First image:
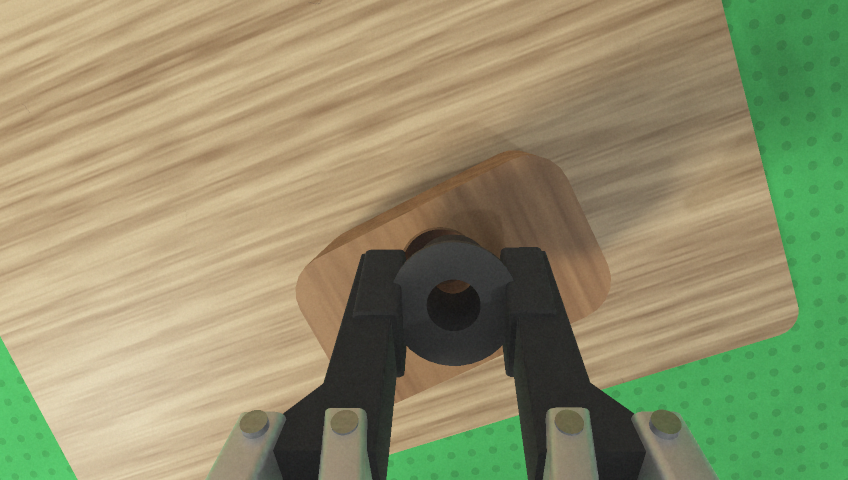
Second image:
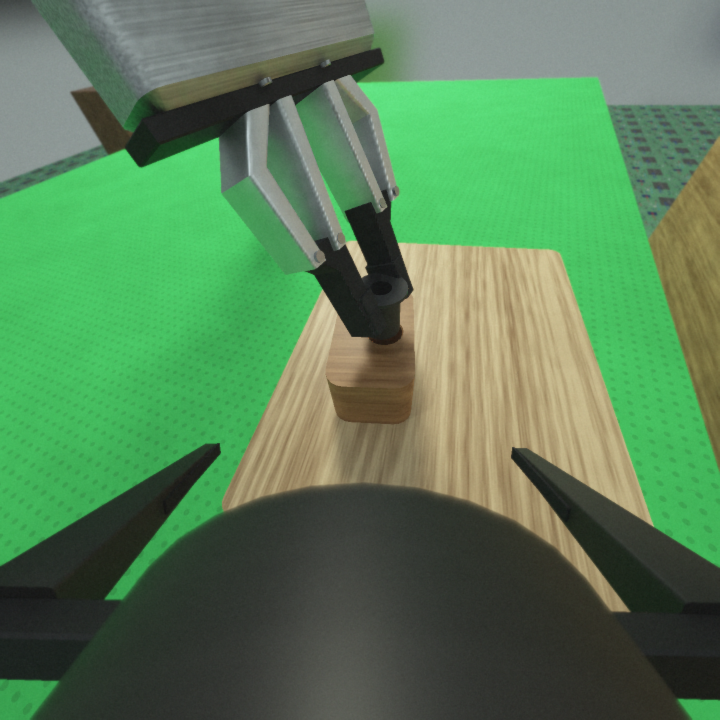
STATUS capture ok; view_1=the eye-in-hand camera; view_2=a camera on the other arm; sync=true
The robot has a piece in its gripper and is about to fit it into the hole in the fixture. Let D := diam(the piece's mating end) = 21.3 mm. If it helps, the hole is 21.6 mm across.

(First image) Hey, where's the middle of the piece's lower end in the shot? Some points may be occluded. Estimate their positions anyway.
(452, 272)

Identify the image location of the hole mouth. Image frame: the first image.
(439, 266)

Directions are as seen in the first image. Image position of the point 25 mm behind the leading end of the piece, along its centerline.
(453, 300)

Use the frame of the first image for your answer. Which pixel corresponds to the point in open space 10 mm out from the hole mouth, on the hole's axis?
(439, 276)

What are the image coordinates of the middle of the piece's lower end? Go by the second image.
(381, 326)

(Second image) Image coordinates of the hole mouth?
(384, 331)

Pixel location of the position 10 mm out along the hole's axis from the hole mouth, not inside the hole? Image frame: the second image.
(384, 319)

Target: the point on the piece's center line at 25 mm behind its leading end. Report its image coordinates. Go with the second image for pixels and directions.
(380, 293)

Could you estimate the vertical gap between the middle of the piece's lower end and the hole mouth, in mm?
7.0 mm

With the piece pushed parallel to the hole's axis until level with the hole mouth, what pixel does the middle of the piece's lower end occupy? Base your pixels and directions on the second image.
(382, 335)

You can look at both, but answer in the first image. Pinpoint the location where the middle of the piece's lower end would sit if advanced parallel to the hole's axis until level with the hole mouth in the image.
(452, 266)

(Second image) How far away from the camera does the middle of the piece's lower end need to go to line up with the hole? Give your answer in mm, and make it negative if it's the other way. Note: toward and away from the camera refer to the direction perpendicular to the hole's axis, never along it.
3.2

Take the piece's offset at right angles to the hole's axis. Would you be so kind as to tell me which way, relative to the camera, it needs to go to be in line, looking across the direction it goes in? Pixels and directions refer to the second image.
Away from the camera

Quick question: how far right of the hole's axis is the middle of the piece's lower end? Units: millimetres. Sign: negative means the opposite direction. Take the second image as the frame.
-1.7

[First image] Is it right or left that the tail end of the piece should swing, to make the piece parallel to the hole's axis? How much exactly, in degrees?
left, 0.2 degrees

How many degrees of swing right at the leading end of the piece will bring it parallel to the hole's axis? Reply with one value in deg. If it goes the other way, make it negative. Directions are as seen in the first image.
0.2
